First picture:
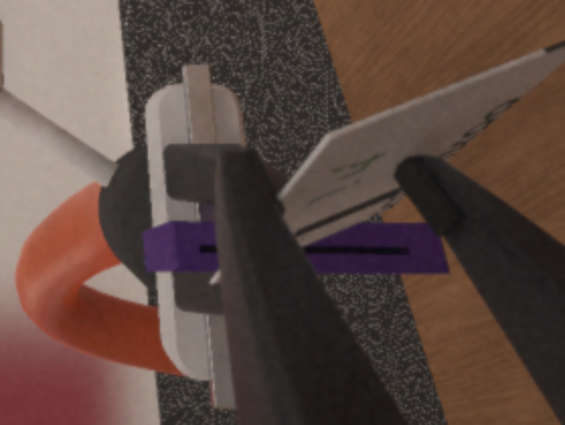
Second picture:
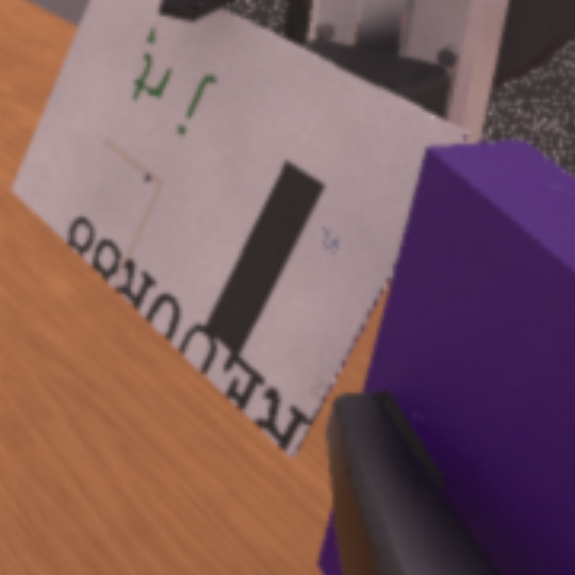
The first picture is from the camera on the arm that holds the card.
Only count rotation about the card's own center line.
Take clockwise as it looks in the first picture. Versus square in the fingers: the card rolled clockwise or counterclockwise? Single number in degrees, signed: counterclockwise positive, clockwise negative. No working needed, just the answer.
20
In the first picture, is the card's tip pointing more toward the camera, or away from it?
away
